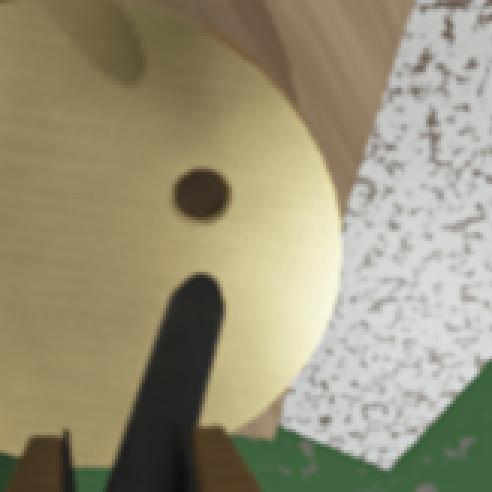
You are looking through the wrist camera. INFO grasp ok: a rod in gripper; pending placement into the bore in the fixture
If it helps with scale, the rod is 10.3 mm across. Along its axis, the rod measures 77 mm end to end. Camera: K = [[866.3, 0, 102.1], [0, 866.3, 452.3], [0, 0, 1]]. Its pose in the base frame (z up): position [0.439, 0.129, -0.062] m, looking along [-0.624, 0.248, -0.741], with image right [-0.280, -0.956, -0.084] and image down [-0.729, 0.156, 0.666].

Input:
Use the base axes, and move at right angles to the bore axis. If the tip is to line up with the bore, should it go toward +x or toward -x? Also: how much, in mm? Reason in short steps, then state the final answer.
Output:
Move to the right ≈ -0.2 mm, along [-0.21, -0.98, 0.00]
Move away from the viewer ≈ -0.2 mm, along [-0.98, 0.21, 0.00]
x: -0.2 × -0.21 + -0.2 × -0.98 = 0.2 mm
Answer: 0.2 mm +x

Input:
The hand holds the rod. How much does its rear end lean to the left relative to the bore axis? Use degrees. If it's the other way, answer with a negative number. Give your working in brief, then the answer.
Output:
Tip at x=202, y=288
50 mm back along its center line: x=146, y=482
If it were straight, that would be at x=203, y=486
The difference has a component of 56.7 px to the left
At about 7.49 px/mm, that's 56.7 / 7.49 = 7.6 mm
Its rear end leans asin(7.6 / 50) = 9° that way, so its tip points to the right
Answer: 9

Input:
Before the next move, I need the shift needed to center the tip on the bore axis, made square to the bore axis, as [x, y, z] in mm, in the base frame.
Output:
[0.2, 0.1, 0.0]

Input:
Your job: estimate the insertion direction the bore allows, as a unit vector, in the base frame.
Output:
[0.00, 0.00, -1.00]

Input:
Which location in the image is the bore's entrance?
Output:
x=201, y=197

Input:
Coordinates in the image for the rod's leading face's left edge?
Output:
x=183, y=287

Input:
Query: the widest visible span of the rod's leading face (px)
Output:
39

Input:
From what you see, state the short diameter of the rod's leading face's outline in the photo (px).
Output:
33

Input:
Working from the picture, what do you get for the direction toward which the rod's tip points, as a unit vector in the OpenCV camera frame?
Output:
[0.23, -0.66, 0.72]

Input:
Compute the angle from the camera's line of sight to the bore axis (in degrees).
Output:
25

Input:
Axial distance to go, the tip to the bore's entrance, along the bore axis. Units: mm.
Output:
35.5 mm

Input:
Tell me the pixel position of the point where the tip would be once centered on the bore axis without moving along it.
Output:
x=201, y=288

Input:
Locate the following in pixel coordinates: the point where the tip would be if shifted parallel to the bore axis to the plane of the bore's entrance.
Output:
x=202, y=198
